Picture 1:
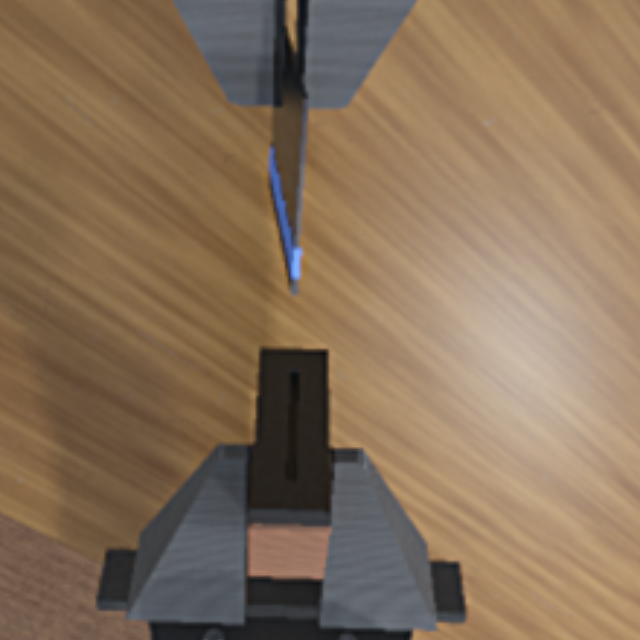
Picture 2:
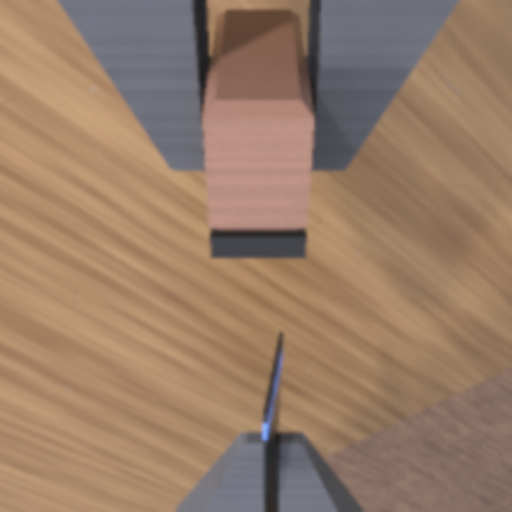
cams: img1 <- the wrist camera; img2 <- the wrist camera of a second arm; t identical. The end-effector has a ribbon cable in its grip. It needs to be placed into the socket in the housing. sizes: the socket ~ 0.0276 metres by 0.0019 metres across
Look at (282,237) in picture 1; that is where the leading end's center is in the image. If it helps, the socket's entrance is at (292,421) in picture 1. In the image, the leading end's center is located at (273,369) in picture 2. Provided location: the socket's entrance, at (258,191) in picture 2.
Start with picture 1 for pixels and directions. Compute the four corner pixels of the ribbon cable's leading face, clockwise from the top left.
(269,187), (274,186), (297,294), (291,294)
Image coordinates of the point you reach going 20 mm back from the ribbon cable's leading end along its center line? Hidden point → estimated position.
(286,140)
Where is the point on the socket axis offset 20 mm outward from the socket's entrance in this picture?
(296,359)
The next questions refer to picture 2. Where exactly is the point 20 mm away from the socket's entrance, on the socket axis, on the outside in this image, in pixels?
(258,269)
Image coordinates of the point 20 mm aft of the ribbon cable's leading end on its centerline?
(272,421)
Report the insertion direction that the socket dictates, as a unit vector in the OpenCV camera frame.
[0.00, -0.77, -0.64]
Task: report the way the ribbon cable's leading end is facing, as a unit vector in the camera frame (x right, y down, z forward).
[0.00, -0.79, -0.61]
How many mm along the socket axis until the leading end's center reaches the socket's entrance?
52.0 mm
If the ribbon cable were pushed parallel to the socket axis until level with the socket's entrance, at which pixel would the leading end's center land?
(277,192)
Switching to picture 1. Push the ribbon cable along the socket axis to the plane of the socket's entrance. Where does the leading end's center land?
(274,422)
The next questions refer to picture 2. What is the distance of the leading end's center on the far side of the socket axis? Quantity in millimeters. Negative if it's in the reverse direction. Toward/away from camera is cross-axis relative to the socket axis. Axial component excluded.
-0.3
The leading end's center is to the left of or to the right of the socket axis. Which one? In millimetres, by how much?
right, 3.8 mm
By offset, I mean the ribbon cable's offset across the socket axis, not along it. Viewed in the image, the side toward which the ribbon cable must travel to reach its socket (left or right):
Left
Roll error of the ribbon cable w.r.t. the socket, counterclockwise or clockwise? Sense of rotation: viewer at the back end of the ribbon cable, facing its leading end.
counterclockwise
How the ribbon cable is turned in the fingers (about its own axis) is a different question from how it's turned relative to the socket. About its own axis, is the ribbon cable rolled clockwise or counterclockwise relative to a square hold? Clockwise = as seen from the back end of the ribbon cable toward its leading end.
counterclockwise
